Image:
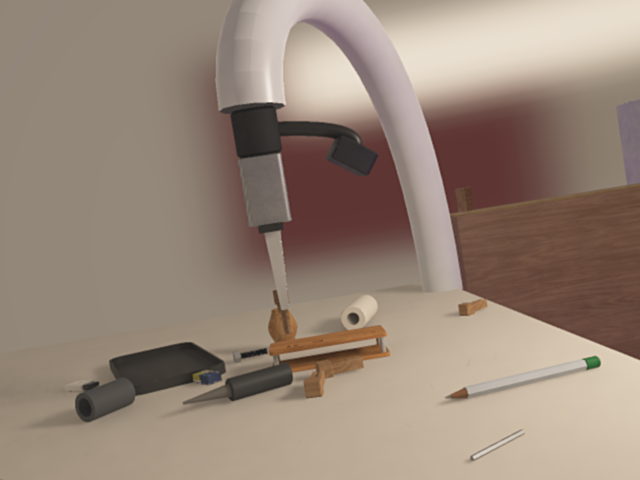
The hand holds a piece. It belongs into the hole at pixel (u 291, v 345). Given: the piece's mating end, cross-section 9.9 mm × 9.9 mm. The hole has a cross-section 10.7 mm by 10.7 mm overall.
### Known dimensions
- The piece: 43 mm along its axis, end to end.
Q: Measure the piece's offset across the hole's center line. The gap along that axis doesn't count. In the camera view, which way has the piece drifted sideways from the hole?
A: To the left
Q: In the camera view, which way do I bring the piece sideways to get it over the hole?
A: To the right
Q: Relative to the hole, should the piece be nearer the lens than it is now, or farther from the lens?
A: Farther
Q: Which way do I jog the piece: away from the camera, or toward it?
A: away
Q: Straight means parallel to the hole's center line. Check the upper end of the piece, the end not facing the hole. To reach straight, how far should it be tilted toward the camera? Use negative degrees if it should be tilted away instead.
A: 12°
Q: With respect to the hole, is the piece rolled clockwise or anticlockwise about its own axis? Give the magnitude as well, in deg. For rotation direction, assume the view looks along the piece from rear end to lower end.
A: Hard to tell from this view: probably between 19° clockwise and 26° anticlockwise. A closer look or another angle would help.
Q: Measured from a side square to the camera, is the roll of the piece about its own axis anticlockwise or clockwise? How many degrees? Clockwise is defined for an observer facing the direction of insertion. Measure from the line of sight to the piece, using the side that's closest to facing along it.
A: Unclear from this view: somewhere between 32° clockwise and 13° anticlockwise. A closer look or another angle would help.
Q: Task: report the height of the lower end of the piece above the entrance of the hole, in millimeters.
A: 17.1
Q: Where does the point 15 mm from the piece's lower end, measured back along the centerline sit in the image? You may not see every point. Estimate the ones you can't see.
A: (284, 318)
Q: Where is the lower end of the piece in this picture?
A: (287, 334)
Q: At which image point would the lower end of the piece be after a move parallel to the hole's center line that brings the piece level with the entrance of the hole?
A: (290, 351)
